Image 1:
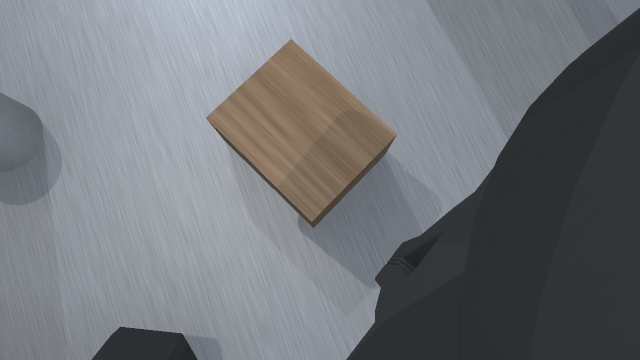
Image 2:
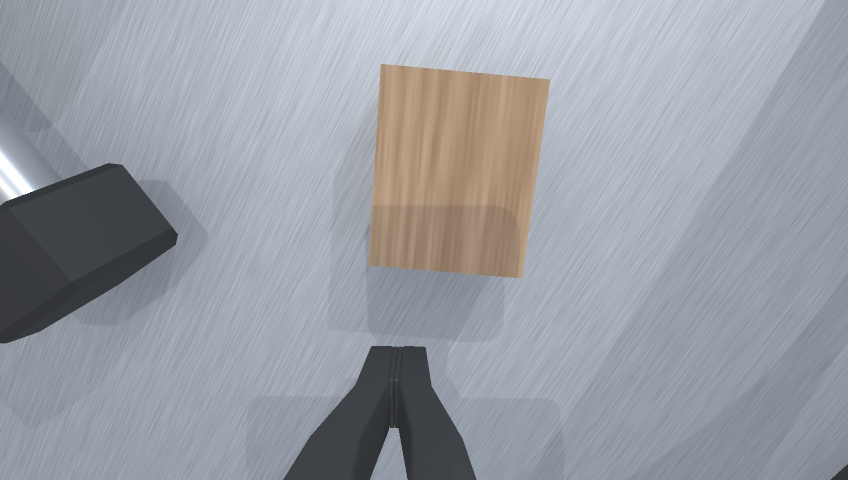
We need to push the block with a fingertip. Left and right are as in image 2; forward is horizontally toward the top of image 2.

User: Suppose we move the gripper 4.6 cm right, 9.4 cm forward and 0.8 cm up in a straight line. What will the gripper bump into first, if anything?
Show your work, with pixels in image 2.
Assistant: Path of the gripper's tip: (398, 368) to (538, 109)
Height above the table: 2.3 cm to 3.1 cm
After 3.7 cm, a finger hits the block at (472, 272).
Answer: The block
